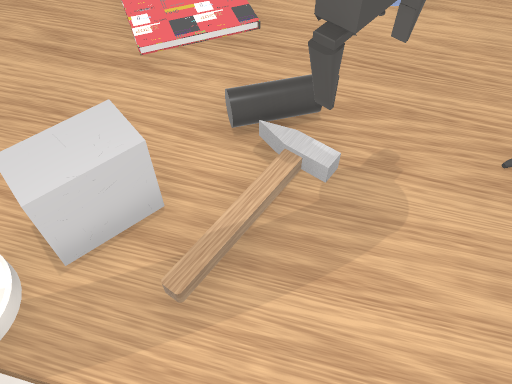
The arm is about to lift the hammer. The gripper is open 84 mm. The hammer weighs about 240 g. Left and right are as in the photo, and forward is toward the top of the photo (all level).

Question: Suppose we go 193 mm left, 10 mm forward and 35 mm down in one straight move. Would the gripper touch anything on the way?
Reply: No
